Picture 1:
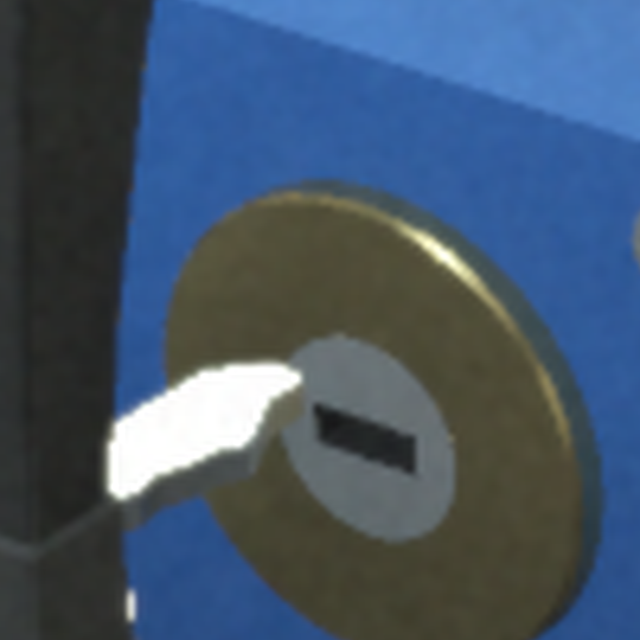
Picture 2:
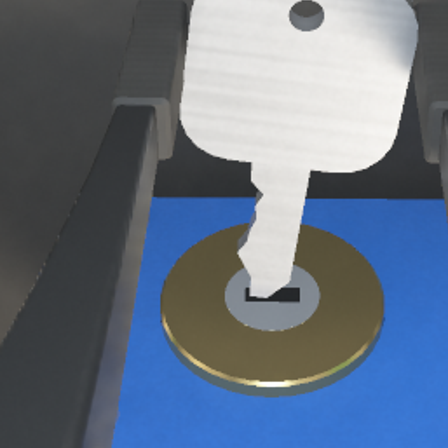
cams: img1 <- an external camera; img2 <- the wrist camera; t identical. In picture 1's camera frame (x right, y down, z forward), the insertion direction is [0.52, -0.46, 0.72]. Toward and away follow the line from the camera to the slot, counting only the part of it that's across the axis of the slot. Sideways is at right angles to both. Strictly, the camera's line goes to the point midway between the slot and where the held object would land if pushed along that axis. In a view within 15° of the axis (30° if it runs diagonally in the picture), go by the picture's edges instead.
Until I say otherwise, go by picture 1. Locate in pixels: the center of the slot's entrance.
(366, 439)
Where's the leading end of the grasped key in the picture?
(290, 389)
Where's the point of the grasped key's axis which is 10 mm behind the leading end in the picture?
(165, 463)
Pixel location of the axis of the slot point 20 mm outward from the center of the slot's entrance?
(156, 580)
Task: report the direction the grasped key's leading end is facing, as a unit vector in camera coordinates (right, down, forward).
[0.64, -0.47, 0.61]
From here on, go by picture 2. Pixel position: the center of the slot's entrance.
(272, 294)
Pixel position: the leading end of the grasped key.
(258, 290)
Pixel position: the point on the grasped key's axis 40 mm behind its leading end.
(304, 19)
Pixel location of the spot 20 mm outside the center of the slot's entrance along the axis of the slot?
(271, 184)
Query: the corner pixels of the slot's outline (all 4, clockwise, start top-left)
(245, 287), (299, 287), (299, 302), (244, 301)
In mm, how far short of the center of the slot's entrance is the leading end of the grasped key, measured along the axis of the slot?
9.0 mm
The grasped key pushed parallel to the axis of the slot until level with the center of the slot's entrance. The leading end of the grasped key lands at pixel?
(258, 338)
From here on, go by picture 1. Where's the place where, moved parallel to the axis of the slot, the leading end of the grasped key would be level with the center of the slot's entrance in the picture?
(383, 327)
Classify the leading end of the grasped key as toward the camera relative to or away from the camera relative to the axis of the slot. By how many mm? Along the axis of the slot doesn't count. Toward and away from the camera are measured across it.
toward, 6.6 mm
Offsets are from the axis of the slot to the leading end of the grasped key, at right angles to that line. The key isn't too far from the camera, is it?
No, it isn't.
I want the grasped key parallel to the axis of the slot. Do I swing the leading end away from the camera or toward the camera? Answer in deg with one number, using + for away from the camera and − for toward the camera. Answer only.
9
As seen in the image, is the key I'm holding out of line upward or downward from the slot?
upward
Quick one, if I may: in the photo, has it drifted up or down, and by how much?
Up, 4.9 mm
